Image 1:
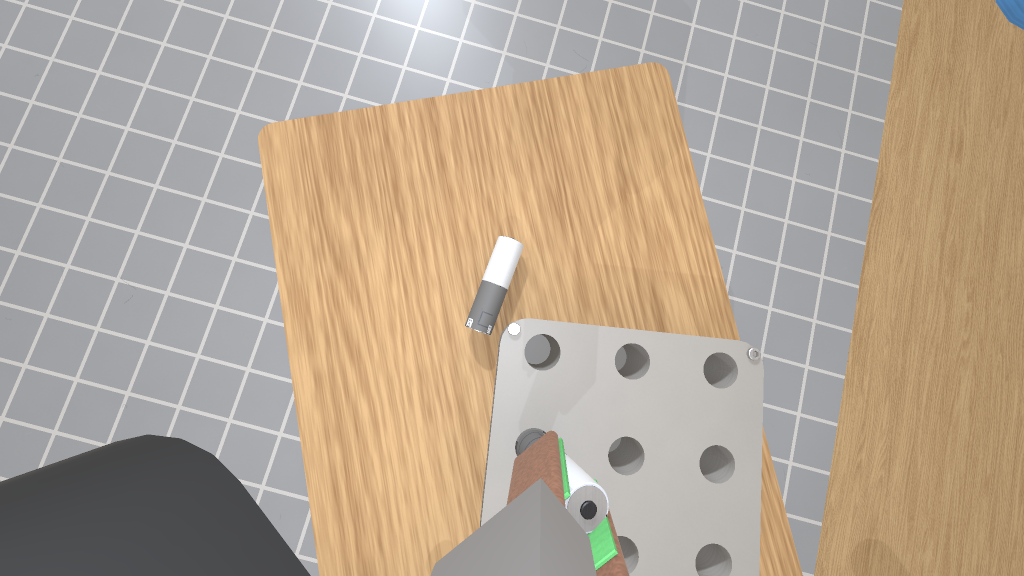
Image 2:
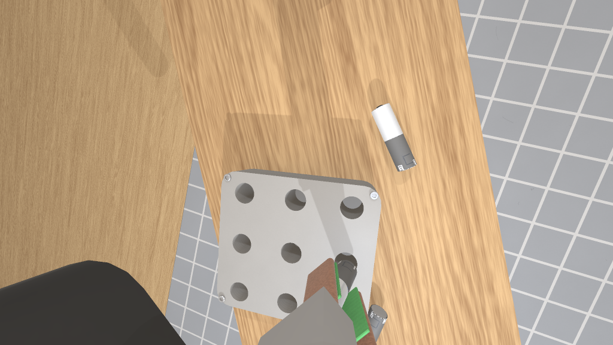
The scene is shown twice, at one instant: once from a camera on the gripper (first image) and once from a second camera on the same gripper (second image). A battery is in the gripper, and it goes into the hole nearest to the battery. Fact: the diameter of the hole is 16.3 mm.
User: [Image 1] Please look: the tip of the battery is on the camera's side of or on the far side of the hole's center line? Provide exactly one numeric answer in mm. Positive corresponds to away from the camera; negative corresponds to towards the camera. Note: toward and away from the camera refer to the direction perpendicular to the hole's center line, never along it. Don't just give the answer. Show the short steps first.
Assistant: Image 1: tip at (532, 446), hole at (533, 447)
Image 2: tip at (346, 269), hole at (345, 263)
Let g be the gap along the axis, d the offset away from image 1's camera, and s the offset to the right in image 1
s ≈ -0.3 mm
In image 1 it looks -0.3 mm out along the axis: 0.31 g + 0.95 d = -0.3
In image 2 it looks 4.0 mm out along the axis: 0.46 g - 0.82 d + 0.35 s = 4.0
Solving: g = 5.3 mm, d = -2.0 mm
Answer: -2.0
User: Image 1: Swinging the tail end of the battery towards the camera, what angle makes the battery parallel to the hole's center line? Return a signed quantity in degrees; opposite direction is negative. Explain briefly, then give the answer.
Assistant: Tip at (532, 446)
50 mm back along its center line: (587, 508)
If it were straight, that would be at (551, 503)
The difference has a component of 20.3 px away from the camera
At about 3.67 px/mm, that's 20.3 / 3.67 = 5.5 mm
Its tail end leans asin(5.5 / 50) = 6° that way, so its tip points towards the camera
Answer: 6
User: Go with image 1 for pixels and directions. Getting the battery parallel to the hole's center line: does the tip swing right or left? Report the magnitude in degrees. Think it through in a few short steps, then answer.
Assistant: Tip at (532, 446)
50 mm back along its center line: (587, 508)
If it were straight, that would be at (551, 503)
The difference has a component of 32.5 px right
At about 3.49 px/mm, that's 32.5 / 3.49 = 9.3 mm
Its tail end leans asin(9.3 / 50) = 11° that way, so its tip points left
Answer: right, 11 degrees
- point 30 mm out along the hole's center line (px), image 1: (542, 474)
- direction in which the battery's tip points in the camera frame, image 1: [-0.26, 0.06, 0.96]
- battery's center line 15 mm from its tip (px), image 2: (340, 280)
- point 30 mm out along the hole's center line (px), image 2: (343, 288)
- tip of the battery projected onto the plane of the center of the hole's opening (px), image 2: (347, 265)
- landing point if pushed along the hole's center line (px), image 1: (531, 442)
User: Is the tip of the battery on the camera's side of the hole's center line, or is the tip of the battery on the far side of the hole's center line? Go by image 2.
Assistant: far side
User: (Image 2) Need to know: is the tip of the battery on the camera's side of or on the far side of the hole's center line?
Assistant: far side
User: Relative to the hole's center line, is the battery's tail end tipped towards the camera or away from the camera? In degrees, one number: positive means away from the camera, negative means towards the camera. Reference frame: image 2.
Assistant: -2
